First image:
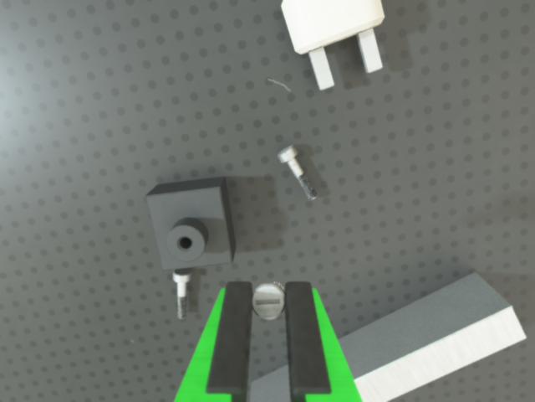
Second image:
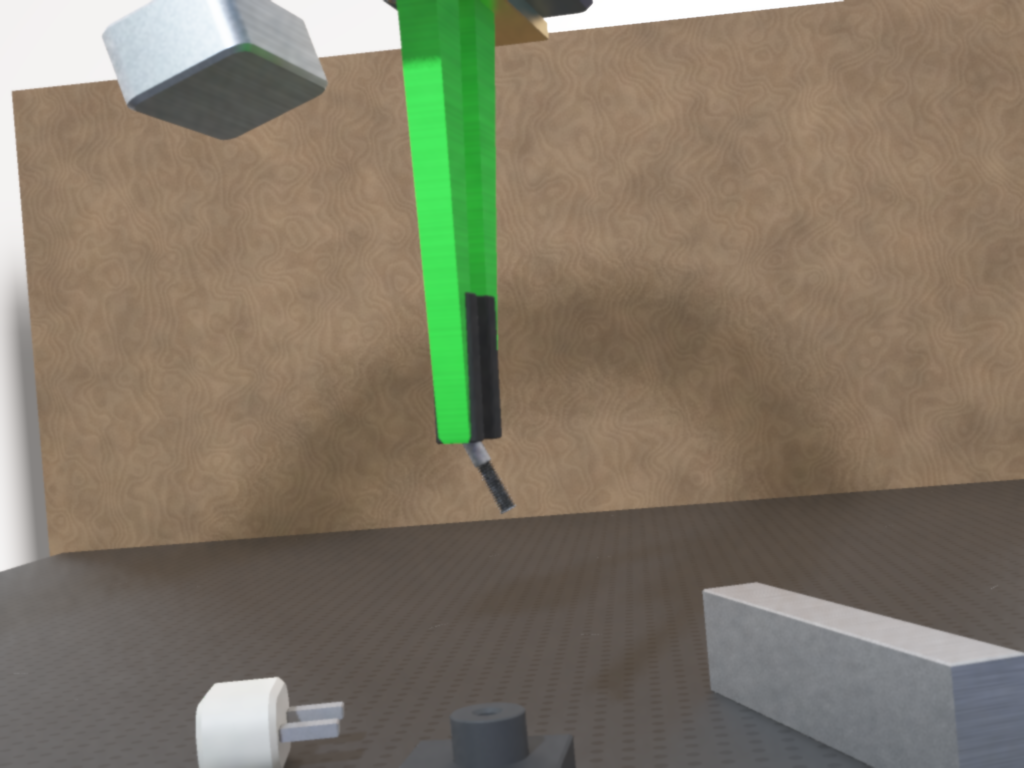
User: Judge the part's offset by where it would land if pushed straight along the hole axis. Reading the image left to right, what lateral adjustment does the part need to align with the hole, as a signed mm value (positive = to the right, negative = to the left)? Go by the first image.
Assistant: -38.7 mm
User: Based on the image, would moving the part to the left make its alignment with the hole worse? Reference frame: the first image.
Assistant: No
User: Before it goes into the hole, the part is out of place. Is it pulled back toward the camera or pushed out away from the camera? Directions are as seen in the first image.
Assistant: Pulled back
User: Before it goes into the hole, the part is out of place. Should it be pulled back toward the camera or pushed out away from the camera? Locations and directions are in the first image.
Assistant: Pushed out
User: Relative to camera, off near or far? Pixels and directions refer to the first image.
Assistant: Near
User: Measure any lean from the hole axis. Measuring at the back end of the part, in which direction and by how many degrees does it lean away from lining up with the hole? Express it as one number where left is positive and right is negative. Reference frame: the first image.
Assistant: +11°
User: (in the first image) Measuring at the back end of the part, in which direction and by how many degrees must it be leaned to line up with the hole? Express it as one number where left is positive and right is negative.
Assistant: -11°
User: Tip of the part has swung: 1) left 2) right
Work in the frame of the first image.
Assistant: 2
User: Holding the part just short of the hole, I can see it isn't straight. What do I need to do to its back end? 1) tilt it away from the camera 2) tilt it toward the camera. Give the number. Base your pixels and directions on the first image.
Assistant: 1
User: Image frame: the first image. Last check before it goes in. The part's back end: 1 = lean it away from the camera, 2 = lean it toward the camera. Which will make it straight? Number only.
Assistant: 1
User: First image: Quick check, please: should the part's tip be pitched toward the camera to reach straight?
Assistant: Yes
